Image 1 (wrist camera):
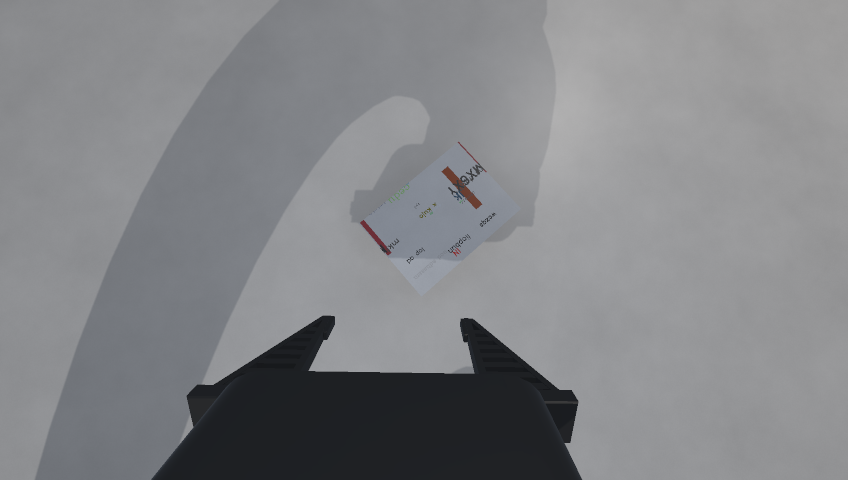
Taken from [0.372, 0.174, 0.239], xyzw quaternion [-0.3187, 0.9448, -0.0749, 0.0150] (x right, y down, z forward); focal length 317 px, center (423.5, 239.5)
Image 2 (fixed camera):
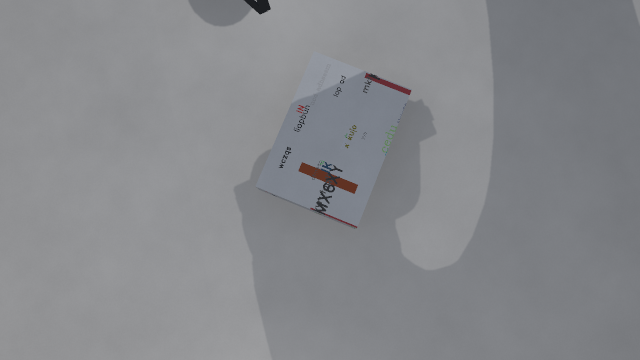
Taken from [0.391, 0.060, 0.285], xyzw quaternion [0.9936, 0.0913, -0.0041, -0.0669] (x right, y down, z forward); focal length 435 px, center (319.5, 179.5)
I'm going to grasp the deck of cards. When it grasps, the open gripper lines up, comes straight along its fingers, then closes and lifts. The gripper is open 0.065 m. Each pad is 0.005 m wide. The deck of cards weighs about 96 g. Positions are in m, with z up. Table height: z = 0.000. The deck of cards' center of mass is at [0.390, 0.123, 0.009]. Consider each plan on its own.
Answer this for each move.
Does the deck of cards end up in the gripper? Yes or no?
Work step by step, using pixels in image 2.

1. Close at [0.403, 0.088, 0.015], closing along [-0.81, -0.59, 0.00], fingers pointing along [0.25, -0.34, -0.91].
Open fingertips: [298, 219] and [392, 173]
Their height above the table: 0.015 m
Way in: clear.
The fingers overlap it by 0.006 m from their tips.
They meet a corner or a slope.
That's too steep for friction to hold.
Answer: No

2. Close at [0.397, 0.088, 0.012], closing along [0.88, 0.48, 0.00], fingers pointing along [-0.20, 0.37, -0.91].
Open fingertips: [287, 212] and [385, 180]
Their height above the table: 0.012 m
Way in: clear.
The fingers overlap it by 0.008 m from their tips.
They meet a corner or a slope.
That's too steep for friction to hold.
Answer: No
